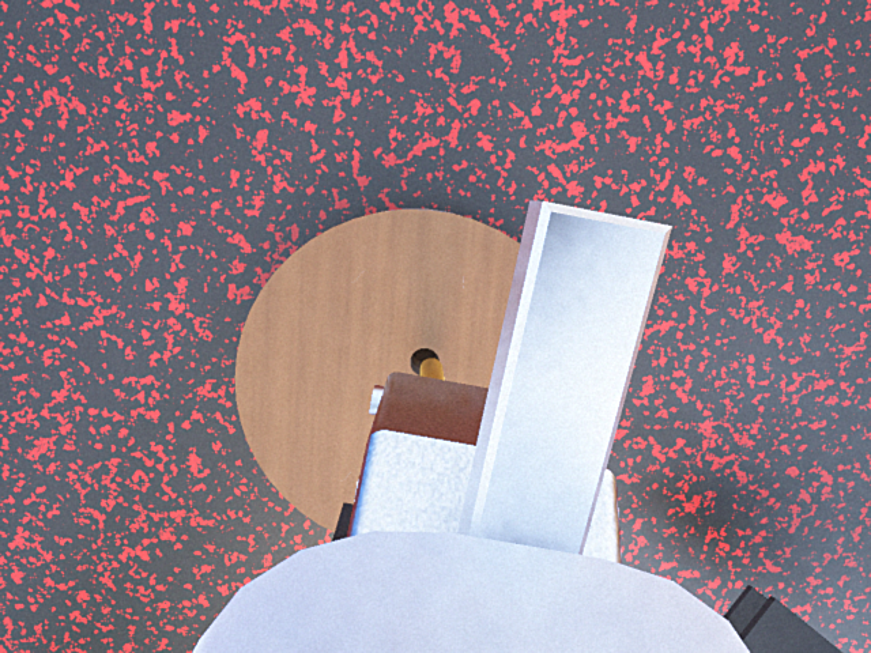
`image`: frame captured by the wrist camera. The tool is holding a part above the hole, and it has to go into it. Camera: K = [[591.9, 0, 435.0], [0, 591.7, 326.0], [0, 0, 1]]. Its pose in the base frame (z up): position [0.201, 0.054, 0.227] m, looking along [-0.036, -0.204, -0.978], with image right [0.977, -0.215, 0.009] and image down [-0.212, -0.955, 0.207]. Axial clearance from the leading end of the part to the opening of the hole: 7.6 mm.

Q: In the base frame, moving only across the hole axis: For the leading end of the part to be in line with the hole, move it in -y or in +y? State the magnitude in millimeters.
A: +y, 0.9 mm
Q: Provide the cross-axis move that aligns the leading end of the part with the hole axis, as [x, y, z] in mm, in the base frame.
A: [-2.2, 0.9, 0.0]
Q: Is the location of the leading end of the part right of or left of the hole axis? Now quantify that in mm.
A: Right, 2.4 mm
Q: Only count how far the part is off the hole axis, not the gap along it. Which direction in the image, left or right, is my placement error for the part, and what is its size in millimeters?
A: Right, 2.4 mm
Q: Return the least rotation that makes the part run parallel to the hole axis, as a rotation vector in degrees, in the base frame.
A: [1, -1, 0]
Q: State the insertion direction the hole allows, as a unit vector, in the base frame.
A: [0.00, 0.00, -1.00]
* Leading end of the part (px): (431, 369)
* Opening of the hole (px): (424, 362)
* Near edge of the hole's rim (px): (424, 348)
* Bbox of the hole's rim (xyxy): [410, 348, 439, 376]
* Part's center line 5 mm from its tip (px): (431, 373)
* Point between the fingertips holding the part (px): (435, 447)
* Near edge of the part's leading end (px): (431, 358)
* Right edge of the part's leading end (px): (442, 369)
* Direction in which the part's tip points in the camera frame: [-0.02, -0.19, 0.98]
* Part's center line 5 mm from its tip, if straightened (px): (431, 373)
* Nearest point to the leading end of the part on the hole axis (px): (424, 368)
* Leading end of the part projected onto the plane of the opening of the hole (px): (431, 363)
